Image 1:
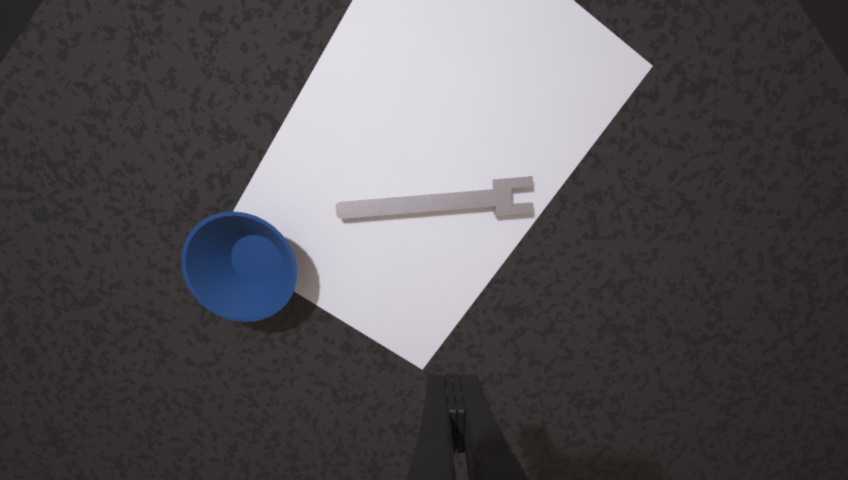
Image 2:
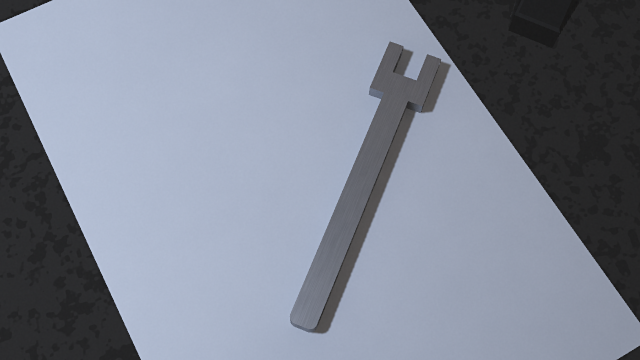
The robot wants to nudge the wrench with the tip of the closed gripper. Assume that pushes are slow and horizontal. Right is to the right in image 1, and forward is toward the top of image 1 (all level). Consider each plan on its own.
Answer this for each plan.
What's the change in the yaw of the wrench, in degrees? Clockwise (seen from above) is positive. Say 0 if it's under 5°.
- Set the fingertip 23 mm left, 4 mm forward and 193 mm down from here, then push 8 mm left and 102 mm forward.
44
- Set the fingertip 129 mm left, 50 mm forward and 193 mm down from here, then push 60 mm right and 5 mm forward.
0
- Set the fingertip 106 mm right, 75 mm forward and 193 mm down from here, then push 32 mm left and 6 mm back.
0
